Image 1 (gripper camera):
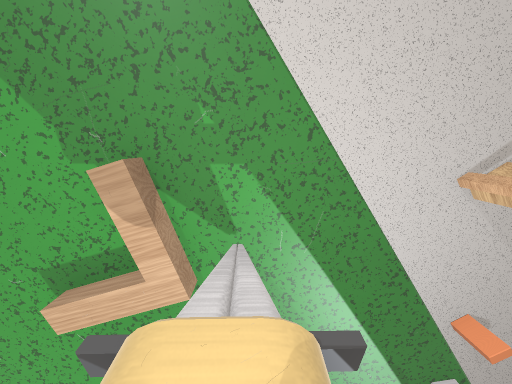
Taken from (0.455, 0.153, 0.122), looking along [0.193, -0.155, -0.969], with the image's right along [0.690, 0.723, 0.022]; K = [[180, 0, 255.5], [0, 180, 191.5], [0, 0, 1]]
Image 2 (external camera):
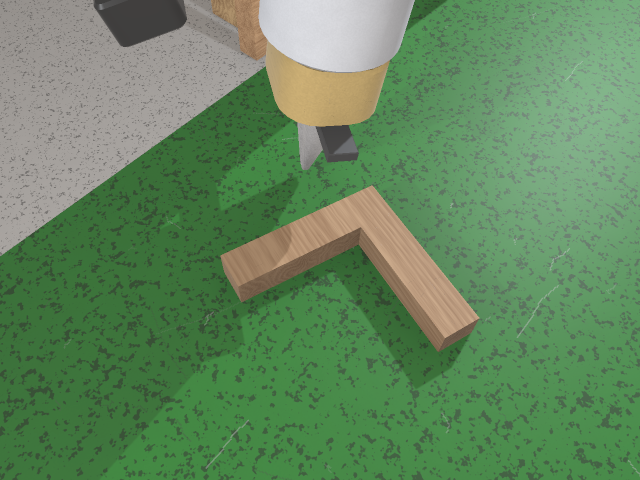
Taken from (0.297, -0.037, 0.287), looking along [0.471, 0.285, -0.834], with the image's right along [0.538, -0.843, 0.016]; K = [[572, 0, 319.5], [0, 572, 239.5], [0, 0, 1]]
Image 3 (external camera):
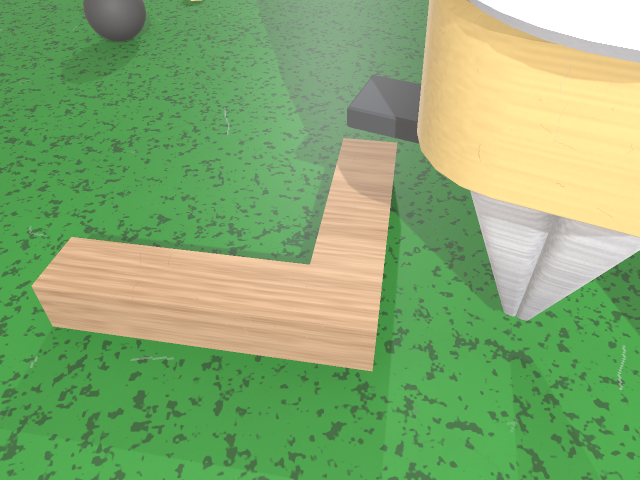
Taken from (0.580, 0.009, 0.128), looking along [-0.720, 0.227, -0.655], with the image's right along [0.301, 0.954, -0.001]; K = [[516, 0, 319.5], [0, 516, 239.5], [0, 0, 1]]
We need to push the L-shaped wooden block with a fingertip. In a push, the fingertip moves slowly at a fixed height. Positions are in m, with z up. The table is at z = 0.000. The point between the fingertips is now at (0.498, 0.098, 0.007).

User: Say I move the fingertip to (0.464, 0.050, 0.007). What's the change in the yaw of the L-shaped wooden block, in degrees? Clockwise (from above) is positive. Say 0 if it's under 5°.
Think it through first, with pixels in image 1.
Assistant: The push goes from (237, 245) to (157, 257).
In image 1, it goes mostly left.
The center of mass is at (132, 264).
The push's line passes through the center of mass.
Pushing left, through the center of mass, slides it with almost no turn.
Answer: 0

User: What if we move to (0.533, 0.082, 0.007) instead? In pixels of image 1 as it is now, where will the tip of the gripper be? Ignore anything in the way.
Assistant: (255, 287)

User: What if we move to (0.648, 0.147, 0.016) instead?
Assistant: (418, 335)

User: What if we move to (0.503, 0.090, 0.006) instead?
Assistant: (236, 255)

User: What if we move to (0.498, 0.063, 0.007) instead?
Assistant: (204, 275)

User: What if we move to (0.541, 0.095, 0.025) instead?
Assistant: (279, 303)

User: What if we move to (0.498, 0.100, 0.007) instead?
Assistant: (240, 243)
